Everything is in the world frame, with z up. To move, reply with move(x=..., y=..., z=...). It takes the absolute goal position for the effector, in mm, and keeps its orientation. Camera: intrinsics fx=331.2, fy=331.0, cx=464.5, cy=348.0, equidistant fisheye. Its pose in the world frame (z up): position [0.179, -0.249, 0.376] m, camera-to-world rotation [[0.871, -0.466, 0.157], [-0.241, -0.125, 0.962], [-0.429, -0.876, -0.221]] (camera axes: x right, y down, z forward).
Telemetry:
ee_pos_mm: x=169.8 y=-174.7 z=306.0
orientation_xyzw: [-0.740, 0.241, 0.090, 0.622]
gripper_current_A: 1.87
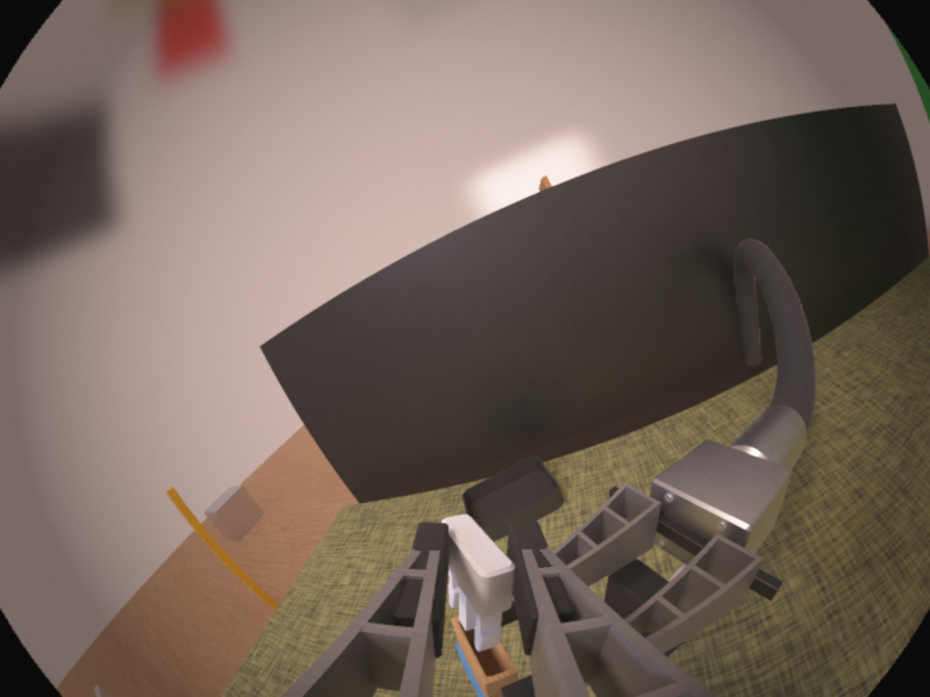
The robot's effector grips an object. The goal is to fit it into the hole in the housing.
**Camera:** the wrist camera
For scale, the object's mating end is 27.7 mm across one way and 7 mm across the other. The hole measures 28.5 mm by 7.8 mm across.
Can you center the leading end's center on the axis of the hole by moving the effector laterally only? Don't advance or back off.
move(x=171.0, y=-176.8, z=305.6)
